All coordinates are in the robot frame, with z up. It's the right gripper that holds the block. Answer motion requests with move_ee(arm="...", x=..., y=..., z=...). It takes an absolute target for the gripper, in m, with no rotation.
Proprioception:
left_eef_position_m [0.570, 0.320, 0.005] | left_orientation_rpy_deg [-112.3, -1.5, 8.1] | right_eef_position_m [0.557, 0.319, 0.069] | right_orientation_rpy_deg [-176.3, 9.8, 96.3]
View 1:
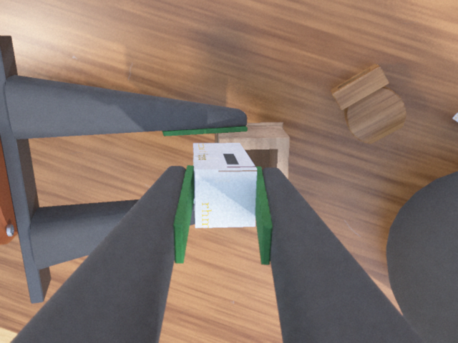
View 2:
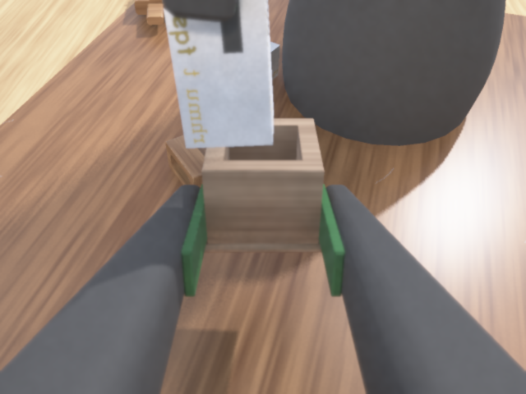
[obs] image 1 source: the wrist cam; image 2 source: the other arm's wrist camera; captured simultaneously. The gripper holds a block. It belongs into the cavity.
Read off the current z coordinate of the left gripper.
0.005 m
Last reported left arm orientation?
[-112.3, -1.5, 8.1]
